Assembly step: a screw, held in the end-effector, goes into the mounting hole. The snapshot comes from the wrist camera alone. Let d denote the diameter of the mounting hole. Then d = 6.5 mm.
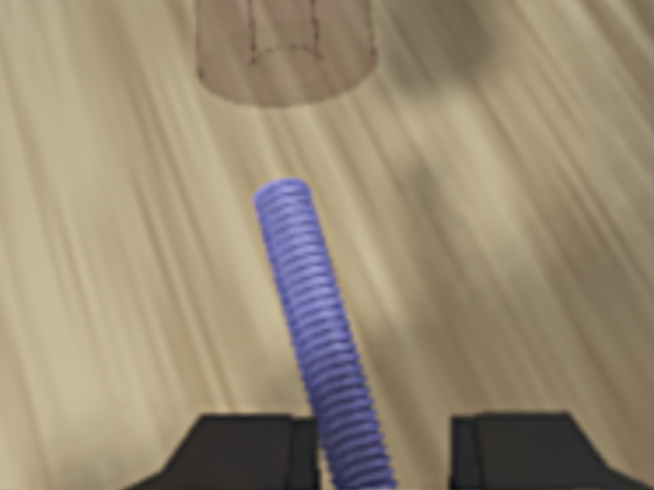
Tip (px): (280, 193)
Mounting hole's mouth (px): (287, 67)
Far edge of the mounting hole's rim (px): (288, 82)
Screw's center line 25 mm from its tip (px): (348, 428)
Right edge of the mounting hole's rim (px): (320, 64)
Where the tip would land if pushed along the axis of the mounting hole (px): (272, 98)
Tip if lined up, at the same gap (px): (295, 165)
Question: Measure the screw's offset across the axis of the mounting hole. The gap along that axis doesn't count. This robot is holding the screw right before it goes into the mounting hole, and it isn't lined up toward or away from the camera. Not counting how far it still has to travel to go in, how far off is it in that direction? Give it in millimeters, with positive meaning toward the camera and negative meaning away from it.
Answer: -6 mm
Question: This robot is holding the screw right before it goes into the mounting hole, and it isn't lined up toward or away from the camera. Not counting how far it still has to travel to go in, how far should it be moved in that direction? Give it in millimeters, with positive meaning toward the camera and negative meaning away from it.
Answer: +6 mm
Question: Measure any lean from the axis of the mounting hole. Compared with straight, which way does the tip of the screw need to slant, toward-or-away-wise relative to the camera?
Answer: Toward the camera
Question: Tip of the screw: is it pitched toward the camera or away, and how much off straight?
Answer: Away, 7°
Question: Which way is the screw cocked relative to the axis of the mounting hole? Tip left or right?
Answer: Left
